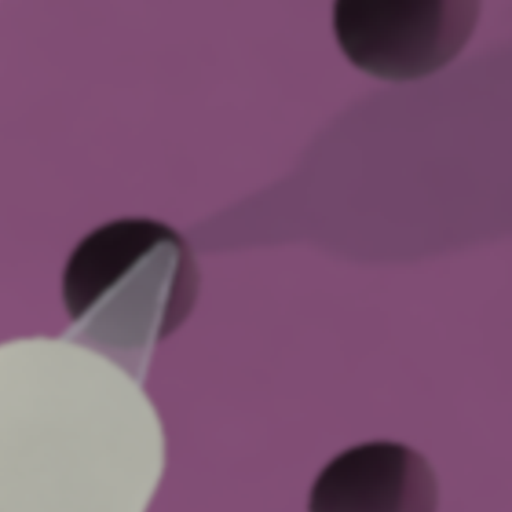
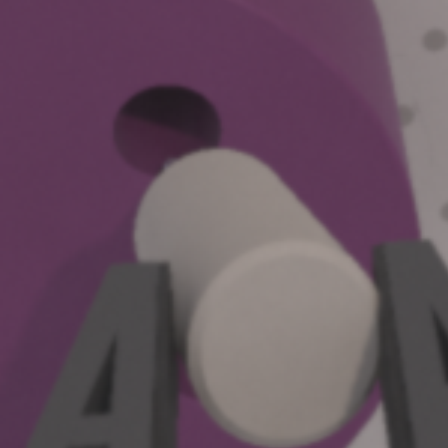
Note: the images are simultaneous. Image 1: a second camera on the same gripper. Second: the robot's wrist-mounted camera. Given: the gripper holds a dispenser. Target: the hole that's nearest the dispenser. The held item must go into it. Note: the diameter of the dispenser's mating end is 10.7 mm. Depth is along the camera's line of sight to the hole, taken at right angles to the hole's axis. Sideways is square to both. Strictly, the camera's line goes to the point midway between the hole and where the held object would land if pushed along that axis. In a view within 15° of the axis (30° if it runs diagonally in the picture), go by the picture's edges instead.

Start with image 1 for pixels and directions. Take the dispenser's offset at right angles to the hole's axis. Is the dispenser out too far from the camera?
No
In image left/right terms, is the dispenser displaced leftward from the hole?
No
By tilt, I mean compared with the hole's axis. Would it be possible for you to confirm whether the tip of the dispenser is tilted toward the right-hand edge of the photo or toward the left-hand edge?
It is tilted toward the right-hand edge.
